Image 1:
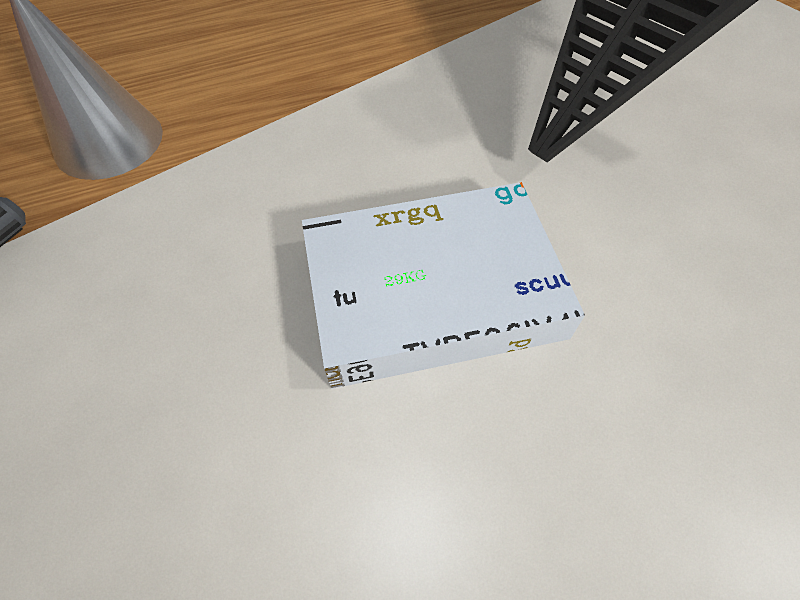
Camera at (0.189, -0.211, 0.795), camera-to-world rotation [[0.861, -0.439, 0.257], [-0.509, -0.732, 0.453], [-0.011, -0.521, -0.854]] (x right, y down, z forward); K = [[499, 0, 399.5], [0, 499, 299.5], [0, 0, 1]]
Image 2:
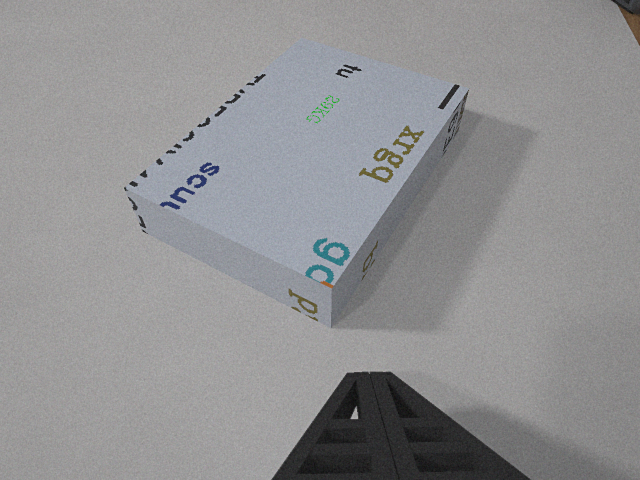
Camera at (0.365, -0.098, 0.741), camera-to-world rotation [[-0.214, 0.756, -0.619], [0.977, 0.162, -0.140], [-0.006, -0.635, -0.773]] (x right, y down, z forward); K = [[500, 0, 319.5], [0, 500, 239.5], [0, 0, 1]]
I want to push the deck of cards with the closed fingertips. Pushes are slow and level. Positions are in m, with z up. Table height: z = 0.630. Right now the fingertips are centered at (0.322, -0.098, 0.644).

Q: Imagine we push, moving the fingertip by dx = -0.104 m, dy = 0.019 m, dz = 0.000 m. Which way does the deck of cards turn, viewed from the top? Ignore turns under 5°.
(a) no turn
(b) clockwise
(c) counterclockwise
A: a

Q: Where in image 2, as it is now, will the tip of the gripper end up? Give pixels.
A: (474, 98)

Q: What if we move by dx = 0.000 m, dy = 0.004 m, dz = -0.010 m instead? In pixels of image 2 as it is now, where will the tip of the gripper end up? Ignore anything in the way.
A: (383, 406)

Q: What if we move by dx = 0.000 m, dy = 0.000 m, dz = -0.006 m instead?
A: (366, 397)
